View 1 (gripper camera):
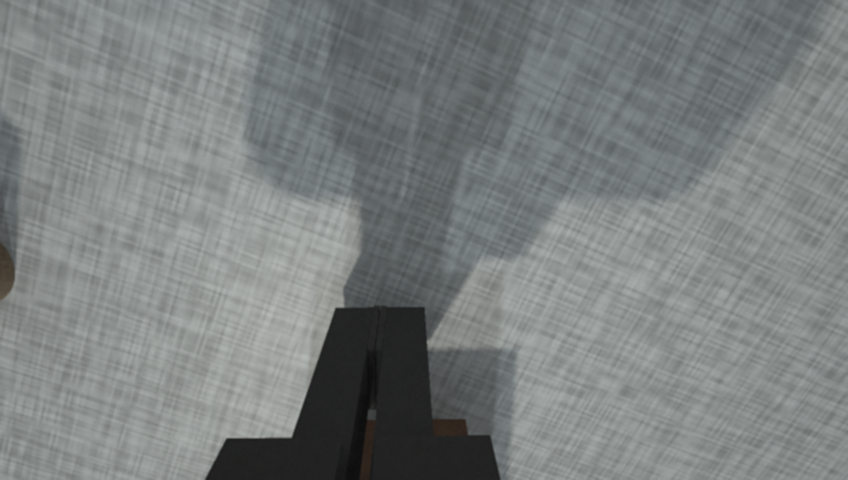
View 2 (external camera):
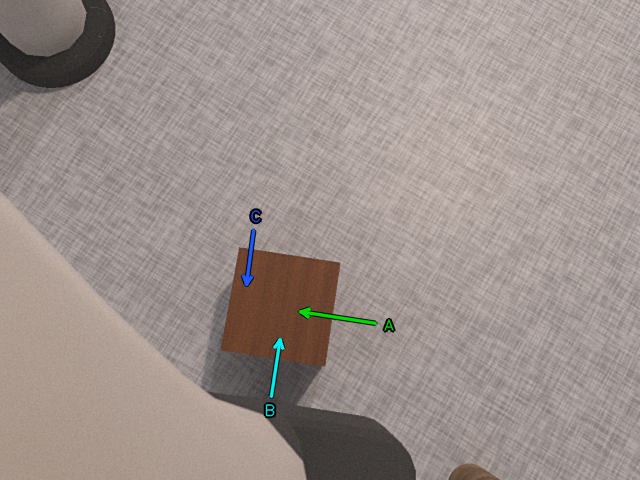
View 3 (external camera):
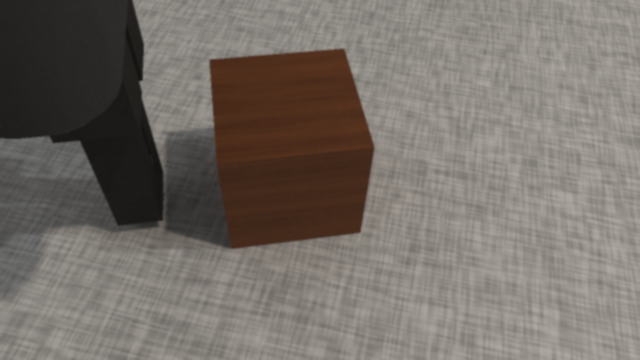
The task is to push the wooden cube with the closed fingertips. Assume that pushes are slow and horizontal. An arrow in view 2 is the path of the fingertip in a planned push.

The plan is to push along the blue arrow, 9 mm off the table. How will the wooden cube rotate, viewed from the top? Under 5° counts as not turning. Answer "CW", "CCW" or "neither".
CCW

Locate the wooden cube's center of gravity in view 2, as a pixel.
(283, 309)
